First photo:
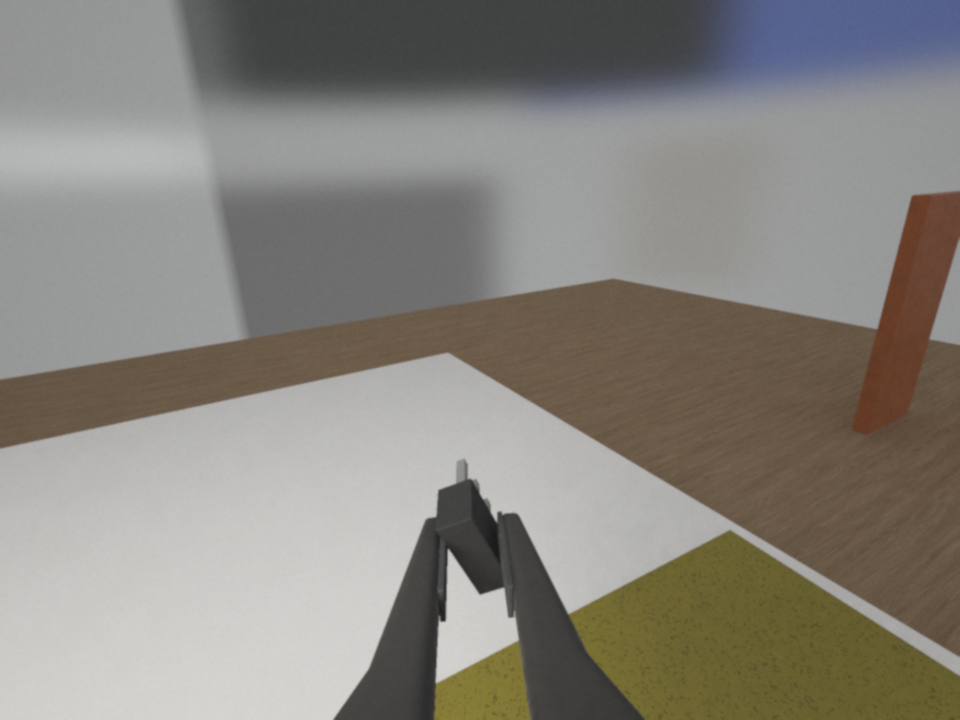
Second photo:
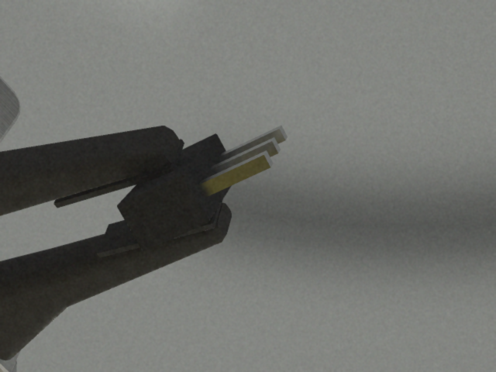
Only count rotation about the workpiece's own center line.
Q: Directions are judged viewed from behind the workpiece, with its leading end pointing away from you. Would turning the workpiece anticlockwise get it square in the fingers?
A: No
